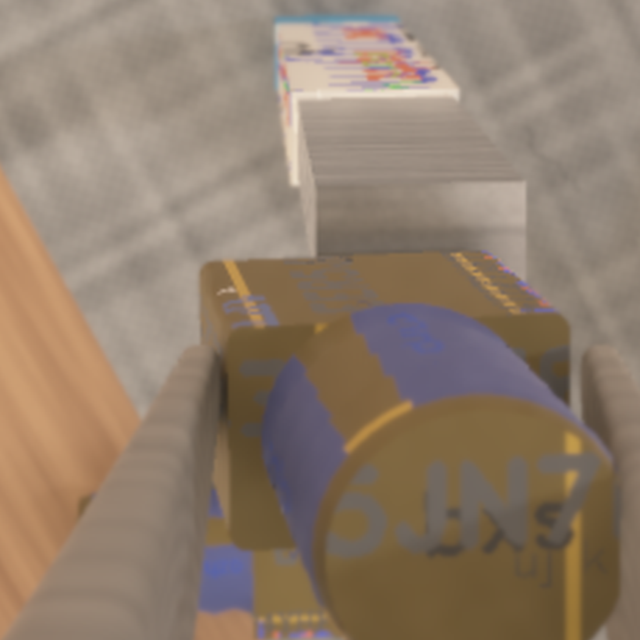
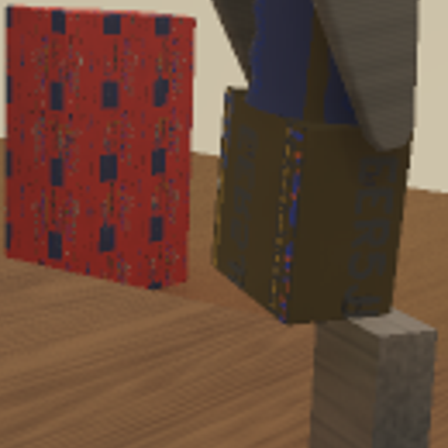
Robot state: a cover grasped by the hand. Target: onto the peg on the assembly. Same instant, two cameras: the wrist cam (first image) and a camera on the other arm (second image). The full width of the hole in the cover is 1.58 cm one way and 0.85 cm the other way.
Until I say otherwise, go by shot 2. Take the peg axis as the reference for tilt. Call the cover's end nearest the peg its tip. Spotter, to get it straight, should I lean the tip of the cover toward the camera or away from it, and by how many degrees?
Toward the camera, 5°
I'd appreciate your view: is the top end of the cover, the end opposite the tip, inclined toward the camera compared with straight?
Yes
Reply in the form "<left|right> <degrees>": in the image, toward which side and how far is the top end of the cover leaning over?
right 3
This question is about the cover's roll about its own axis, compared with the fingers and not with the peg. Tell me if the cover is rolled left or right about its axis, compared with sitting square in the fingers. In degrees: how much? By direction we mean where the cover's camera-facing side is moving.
0°
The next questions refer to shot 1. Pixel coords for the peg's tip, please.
[421, 237]
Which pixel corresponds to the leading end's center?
[349, 351]
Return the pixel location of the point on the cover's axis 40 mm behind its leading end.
[457, 517]
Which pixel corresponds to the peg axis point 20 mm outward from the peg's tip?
[446, 293]
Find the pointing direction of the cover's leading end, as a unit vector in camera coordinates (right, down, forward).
[-0.17, -0.12, 0.98]
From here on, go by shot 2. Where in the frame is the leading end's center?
[298, 289]
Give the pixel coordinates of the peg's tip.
[375, 315]
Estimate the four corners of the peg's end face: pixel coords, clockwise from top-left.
[316, 302], [372, 297], [437, 329], [379, 336]
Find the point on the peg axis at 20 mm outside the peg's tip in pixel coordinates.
[386, 151]
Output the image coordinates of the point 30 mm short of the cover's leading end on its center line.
[324, 40]
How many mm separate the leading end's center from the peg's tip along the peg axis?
2.5 mm
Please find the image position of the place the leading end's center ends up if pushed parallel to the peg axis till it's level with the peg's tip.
[297, 309]
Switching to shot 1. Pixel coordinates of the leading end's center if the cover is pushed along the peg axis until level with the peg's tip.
[347, 343]
